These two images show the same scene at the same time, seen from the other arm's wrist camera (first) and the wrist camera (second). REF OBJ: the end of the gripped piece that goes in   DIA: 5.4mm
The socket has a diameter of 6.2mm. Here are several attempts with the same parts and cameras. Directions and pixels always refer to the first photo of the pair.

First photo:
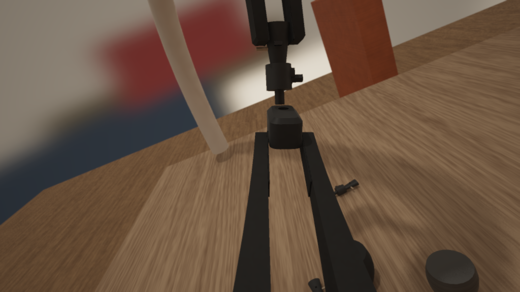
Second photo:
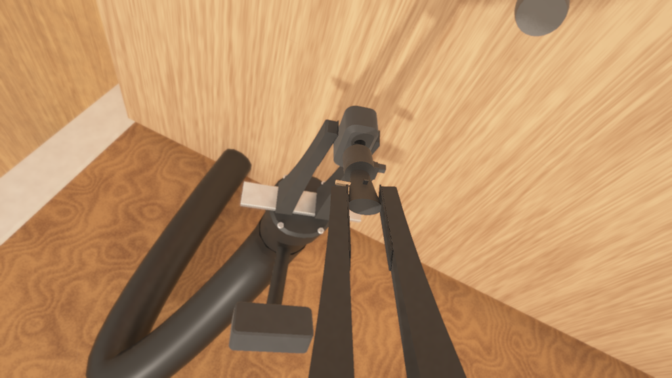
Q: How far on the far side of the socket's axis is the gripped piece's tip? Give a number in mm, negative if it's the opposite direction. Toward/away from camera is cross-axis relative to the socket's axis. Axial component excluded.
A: -0.8
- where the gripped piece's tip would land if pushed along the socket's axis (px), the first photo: (279, 108)

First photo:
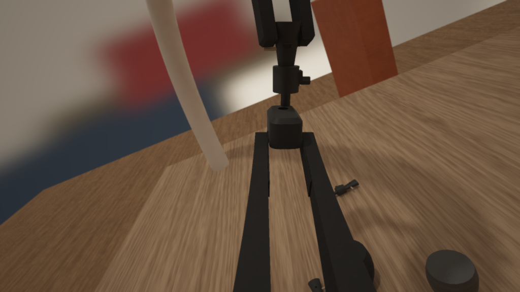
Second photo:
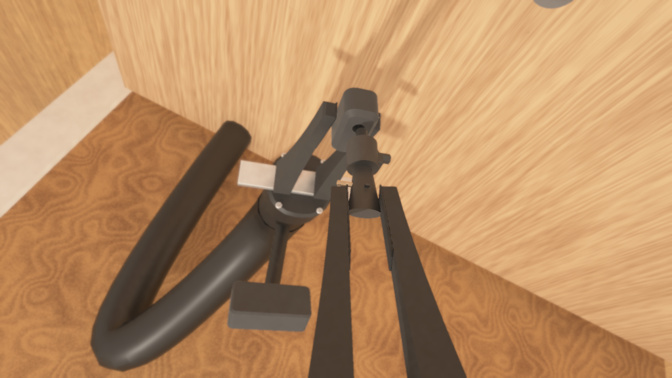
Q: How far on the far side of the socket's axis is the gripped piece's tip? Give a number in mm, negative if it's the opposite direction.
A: +0.5
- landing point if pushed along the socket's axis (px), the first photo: (285, 108)
